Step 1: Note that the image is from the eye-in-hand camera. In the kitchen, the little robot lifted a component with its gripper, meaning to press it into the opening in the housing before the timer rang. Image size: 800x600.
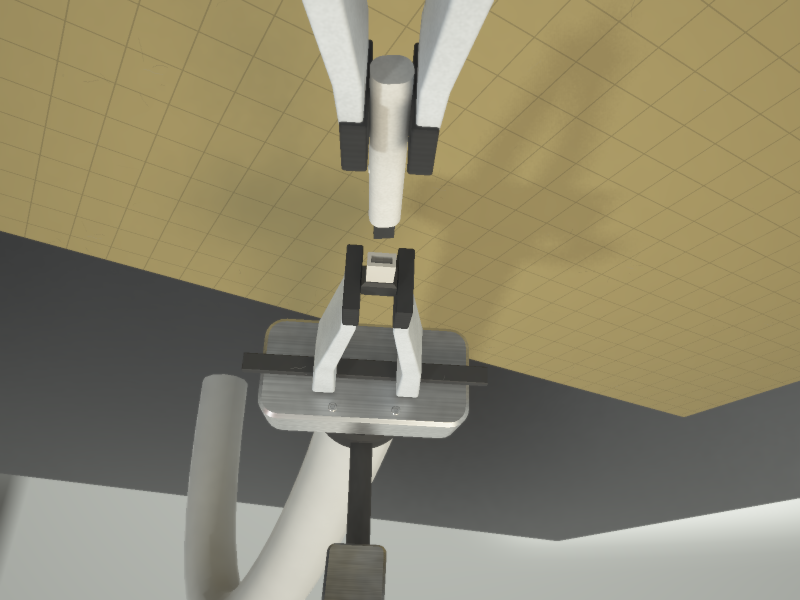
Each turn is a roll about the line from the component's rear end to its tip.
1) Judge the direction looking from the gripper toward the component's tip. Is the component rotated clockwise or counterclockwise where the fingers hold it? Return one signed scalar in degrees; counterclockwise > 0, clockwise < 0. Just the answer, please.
7
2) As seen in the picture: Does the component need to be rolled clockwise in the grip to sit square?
yes
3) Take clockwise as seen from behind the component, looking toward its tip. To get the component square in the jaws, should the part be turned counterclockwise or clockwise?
clockwise
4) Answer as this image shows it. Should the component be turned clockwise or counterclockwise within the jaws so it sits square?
clockwise
